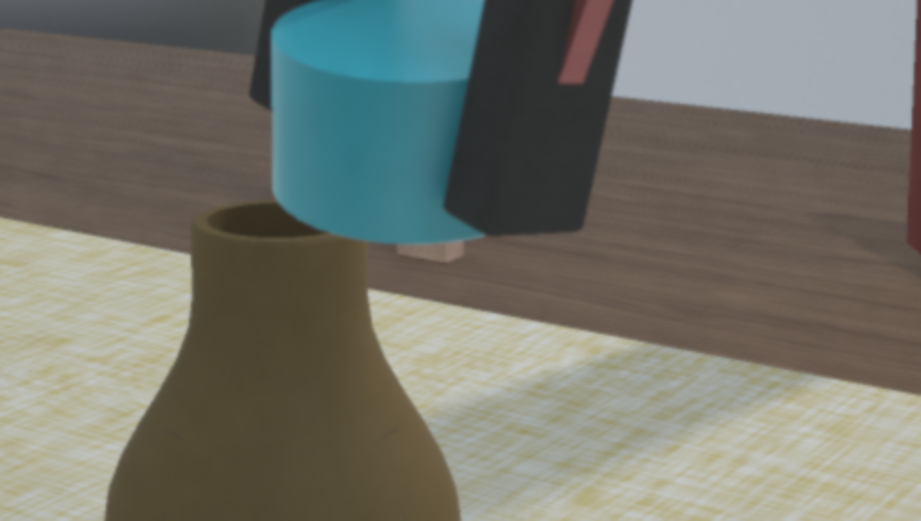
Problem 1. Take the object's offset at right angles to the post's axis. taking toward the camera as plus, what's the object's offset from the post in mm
+57.7 mm

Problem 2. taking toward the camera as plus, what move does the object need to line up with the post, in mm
-57.7 mm

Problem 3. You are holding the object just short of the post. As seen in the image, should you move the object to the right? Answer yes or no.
No

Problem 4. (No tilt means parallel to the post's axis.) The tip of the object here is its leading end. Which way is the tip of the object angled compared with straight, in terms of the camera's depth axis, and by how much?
Away from the camera, 11°

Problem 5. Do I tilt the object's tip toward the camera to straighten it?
Yes.

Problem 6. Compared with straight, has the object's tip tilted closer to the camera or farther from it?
Farther from the camera.
